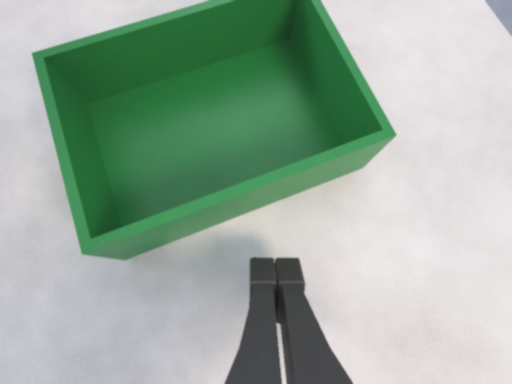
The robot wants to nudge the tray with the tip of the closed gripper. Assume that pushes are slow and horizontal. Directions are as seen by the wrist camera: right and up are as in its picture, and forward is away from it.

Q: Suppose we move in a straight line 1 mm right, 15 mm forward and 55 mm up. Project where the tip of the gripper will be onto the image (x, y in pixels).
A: (274, 148)

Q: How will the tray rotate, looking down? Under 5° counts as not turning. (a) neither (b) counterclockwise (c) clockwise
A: b

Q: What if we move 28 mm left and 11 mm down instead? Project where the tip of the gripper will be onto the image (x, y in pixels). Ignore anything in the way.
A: (205, 303)

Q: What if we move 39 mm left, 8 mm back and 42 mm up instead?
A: (172, 172)

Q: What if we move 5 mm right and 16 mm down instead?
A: (287, 317)

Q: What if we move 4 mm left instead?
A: (263, 277)
